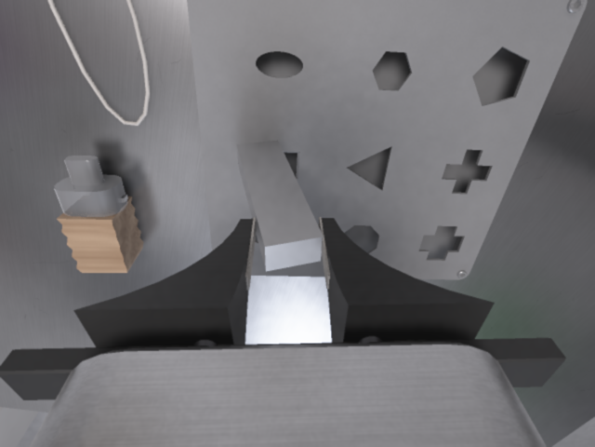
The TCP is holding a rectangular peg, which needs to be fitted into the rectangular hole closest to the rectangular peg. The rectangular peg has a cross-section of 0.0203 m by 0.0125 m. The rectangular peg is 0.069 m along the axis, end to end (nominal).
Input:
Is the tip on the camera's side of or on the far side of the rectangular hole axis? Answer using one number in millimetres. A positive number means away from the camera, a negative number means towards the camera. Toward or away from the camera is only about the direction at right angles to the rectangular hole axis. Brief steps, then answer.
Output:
Tip at [258, 153], rectangular hole at [276, 164]
Gap along the axis ≈ 4.3 mm
Pushed straight in, it lands at [258, 150]
Its miss has a component of 11.2 px towards the camera
Scale that way ≈ 1.86 px/mm
Offset = 11.2 / 1.86 = 6.0 mm
Answer: -6.0
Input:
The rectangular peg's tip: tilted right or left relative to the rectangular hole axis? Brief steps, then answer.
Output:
Tip at [258, 153]
50 mm back along its center line: [281, 219]
If it were straight, that would be at [248, 201]
The difference has a component of 34.9 px right
At about 2.67 px/mm, that's 34.9 / 2.67 = 13.1 mm
Its tail end leans asin(13.1 / 50) = 15° that way, so its tip points left
Answer: Left
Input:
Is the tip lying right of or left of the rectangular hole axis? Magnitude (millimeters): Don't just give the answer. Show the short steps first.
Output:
Tip at [258, 153], rectangular hole at [276, 164]
Gap along the axis ≈ 4.3 mm
Pushed straight in, it lands at [258, 150]
Its miss has a component of 19.8 px left
Scale that way ≈ 1.96 px/mm
Offset = 19.8 / 1.96 = 10.1 mm
Answer: 10.1 mm left
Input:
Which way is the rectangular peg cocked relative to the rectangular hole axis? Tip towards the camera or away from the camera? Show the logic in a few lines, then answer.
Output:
Tip at [258, 153]
50 mm back along its center line: [281, 219]
If it were straight, that would be at [248, 201]
The difference has a component of 17.0 px away from the camera
At about 2.32 px/mm, that's 17.0 / 2.32 = 7.3 mm
Its tail end leans asin(7.3 / 50) = 8° that way, so its tip points towards the camera
Answer: Towards
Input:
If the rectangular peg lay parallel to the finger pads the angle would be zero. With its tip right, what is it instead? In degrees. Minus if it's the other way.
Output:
-14
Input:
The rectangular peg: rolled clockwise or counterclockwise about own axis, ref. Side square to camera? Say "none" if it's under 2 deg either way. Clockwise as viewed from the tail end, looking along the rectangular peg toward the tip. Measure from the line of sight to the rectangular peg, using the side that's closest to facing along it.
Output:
Clockwise
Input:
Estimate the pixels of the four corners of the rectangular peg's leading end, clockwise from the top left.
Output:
[236, 144], [277, 140], [278, 162], [238, 166]
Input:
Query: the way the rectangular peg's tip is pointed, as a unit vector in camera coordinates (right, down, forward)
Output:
[-0.27, -0.66, 0.70]
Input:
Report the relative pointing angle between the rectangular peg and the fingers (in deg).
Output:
15
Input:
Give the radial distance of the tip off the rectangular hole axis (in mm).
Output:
11.8
